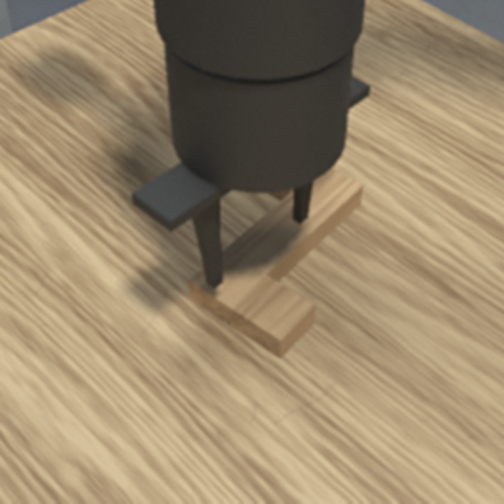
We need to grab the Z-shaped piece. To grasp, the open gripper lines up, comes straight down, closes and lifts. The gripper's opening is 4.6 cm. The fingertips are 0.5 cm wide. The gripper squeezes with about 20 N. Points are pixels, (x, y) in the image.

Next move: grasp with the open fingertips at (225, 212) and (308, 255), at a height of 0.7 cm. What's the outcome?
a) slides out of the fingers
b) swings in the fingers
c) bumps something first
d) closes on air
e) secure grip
e
